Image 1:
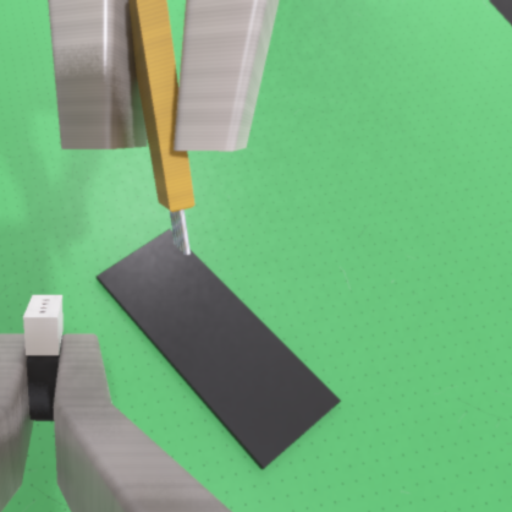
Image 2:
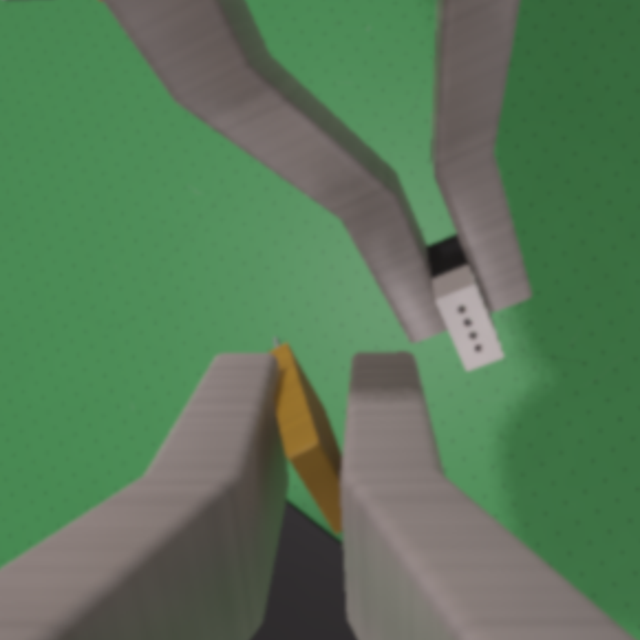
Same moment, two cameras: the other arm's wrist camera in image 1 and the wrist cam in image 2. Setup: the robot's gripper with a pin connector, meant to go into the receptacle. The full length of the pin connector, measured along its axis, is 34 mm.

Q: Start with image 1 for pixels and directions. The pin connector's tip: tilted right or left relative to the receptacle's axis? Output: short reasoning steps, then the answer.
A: Tip at (182, 248)
30 mm back along its center line: (148, 30)
If it were straight, that would be at (200, 24)
The difference has a component of 53.2 px left
At about 7.49 px/mm, that's 53.2 / 7.49 = 7.1 mm
Its tail end leans asin(7.1 / 30) = 14° that way, so its tip points right
=> right

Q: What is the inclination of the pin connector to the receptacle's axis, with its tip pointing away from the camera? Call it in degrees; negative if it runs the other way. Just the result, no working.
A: 2

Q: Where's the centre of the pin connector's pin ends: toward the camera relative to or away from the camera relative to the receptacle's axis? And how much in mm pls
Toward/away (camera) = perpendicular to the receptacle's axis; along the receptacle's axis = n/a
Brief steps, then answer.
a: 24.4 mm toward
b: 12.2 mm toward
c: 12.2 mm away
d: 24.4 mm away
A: Image 1: tip at (182, 248), receptacle at (44, 305)
Image 2: tip at (288, 361), receptacle at (470, 329)
Let g be the gap along the axis, d the offset away from image 1's camera, and s the offset to the right in image 1
s ≈ 24.7 mm
In image 1 it looks 8.4 mm out along the axis: 0.95 g + 0.3 d - 0.05 s = 8.4
In image 2 it looks -1.8 mm out along the axis: 0.48 g + 0.88 d + 0.09 s = -1.8
Solving: g = 14.0 mm, d = -12.2 mm
=> b

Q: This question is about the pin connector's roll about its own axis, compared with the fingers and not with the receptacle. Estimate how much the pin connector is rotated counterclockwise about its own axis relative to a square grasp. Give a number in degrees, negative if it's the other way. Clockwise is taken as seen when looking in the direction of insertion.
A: 24

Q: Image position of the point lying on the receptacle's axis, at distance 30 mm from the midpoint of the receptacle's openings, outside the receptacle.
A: (37, 142)

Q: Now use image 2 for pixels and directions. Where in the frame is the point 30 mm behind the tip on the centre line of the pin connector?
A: (321, 468)

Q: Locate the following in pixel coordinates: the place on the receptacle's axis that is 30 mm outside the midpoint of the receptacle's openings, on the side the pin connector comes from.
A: (497, 440)

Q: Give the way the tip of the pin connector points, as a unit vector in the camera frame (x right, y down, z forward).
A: [-0.21, -0.41, 0.89]

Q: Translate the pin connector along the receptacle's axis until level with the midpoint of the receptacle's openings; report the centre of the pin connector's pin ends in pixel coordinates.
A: (296, 317)

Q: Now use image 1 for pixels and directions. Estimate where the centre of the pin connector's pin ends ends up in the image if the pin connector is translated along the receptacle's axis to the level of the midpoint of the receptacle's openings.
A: (175, 328)

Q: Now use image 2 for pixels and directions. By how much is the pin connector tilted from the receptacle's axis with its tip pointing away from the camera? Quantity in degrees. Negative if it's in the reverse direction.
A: 6

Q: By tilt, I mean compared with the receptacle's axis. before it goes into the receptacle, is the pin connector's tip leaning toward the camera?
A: no
